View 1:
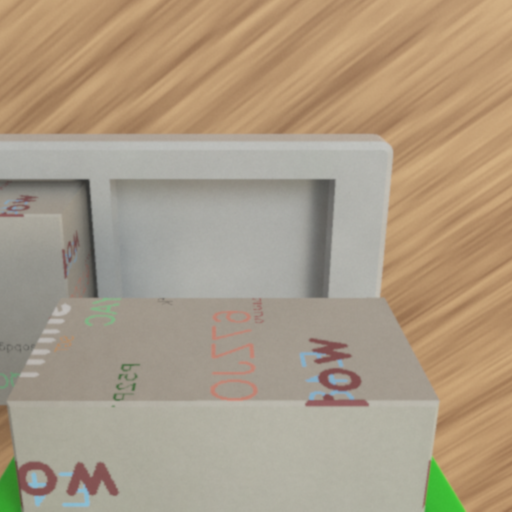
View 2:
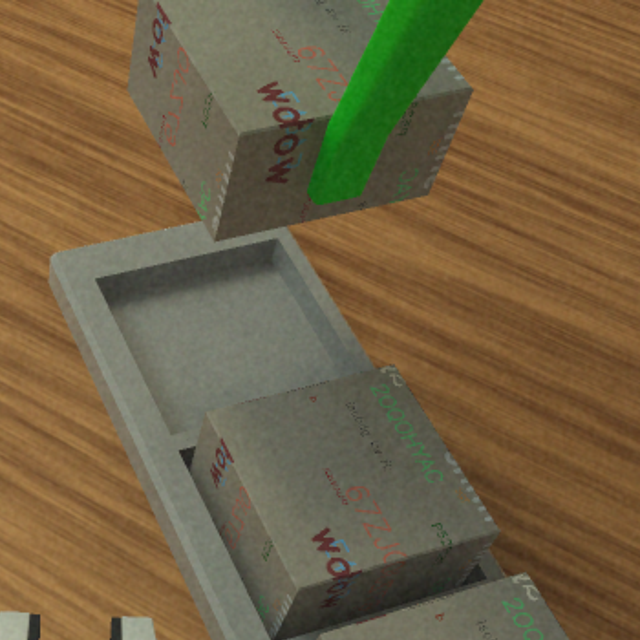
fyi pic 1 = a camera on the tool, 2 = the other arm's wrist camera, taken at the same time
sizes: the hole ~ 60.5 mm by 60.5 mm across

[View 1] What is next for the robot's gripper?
It's lined up and straight, so slide it straight in.
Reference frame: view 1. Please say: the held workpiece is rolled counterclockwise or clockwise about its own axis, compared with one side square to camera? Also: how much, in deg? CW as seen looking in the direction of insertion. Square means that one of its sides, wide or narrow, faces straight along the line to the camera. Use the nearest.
0 deg
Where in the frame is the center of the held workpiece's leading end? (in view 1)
[222, 430]
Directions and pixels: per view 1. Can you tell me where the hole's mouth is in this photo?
[222, 282]
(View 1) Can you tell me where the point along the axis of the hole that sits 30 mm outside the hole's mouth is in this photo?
[222, 335]
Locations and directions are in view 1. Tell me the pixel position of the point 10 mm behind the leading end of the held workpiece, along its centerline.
[222, 468]
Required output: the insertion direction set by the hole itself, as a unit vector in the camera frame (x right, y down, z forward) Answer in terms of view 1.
[0.00, -0.34, 0.94]
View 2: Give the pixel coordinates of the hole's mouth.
[227, 330]
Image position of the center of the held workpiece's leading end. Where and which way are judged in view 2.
[272, 143]
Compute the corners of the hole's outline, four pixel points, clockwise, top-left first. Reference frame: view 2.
[94, 278], [277, 237], [368, 384], [170, 435]
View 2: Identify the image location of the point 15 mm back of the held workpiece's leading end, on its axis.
[287, 89]
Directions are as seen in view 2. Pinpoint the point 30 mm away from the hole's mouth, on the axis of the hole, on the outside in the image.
[248, 255]
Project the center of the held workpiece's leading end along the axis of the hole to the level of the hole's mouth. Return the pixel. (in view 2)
[222, 331]
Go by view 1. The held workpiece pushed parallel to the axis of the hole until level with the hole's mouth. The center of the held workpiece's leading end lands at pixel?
[222, 276]
